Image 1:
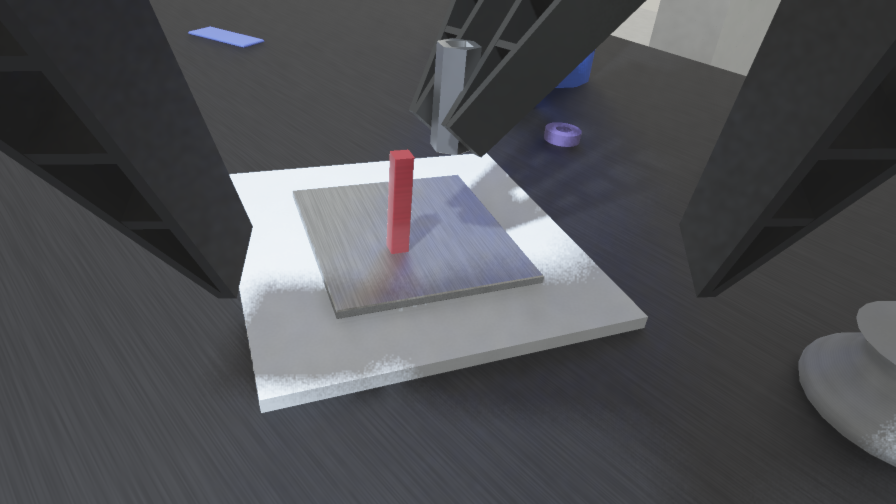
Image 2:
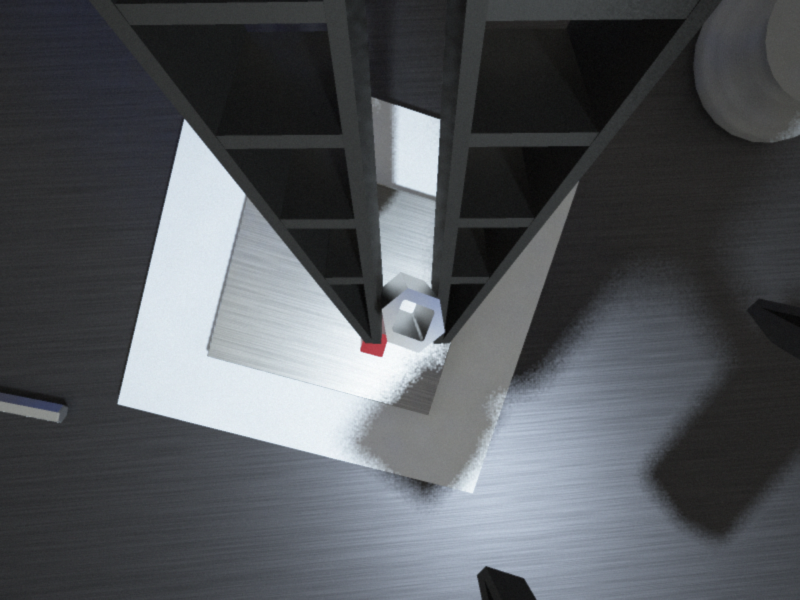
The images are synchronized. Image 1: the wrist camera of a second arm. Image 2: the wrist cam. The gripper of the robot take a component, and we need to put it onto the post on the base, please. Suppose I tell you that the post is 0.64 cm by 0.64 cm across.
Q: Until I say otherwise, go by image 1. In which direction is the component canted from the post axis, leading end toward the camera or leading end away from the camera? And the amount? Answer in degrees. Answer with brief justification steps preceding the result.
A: If it were straight, the component would be seen about 66° from end-on
It's seen about 67° from end-on
Its rear end leans 67 - 66 = 1° away from the camera, so its leading end points toward the camera
Answer: toward, 1°
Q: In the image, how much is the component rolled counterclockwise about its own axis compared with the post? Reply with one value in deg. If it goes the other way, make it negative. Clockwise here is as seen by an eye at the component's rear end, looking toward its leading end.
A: -4
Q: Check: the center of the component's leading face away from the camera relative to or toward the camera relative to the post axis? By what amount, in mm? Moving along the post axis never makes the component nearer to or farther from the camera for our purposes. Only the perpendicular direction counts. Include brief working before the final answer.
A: Image 1: leading end at (450, 147), post at (402, 154)
Image 2: leading end at (404, 297), post at (374, 343)
Let g be the gap along the axis, d the offset away from image 1's camera, and s the offset to the right in image 1
s ≈ 15.0 mm
In image 1 it looks 3.1 mm out along the axis: 0.91 g + 0.42 d - 0.02 s = 3.1
In image 2 it looks 8.5 mm across the axis (right is positive): -0.76 d + 0.65 s = 8.5
Solving: g = 3.0 mm, d = 1.6 mm
Answer: away, 1.6 mm
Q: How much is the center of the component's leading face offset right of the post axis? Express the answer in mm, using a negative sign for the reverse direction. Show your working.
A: Leading end at (450, 147), post at (402, 154)
Gap along the axis ≈ 2.9 mm
Pushed straight on, it lands at (449, 155)
Its miss has a component of 47.5 px right
Scale that way ≈ 3.17 px/mm
Offset = 47.5 / 3.17 = 15.0 mm
Answer: 15.0
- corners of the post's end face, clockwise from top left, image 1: (389, 151), (408, 149), (414, 157), (395, 159)
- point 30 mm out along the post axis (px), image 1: (406, 58)
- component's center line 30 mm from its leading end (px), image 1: (458, 51)
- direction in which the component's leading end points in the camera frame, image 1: [-0.08, 0.85, 0.53]
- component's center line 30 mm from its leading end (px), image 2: (412, 319)
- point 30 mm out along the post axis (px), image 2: (376, 378)
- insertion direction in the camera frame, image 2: [-0.06, -0.16, 0.99]
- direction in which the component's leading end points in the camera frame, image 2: [-0.04, -0.15, 0.99]
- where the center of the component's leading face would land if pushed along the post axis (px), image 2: (404, 295)
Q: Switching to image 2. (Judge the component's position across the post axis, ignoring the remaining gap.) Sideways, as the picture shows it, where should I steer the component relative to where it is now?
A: Further left
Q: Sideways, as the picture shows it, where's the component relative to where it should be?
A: Too far right
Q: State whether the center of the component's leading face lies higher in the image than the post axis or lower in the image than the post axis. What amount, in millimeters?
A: higher, 12.9 mm
